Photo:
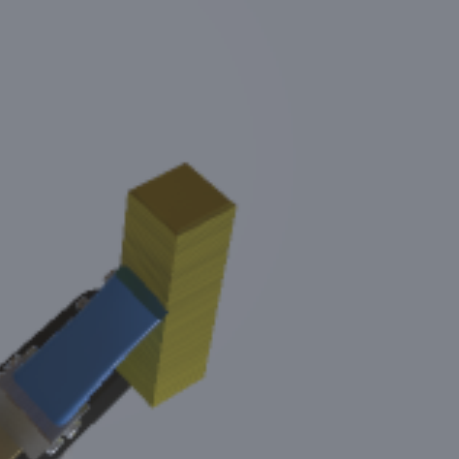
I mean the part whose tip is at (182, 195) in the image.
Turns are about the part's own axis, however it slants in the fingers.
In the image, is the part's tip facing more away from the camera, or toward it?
Toward

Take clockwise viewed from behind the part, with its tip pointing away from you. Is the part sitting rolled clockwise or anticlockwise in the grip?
Anticlockwise

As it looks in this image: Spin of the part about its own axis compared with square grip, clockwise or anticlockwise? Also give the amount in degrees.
14° clockwise

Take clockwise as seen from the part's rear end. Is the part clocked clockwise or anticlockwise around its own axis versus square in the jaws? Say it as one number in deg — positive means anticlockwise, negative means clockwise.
14
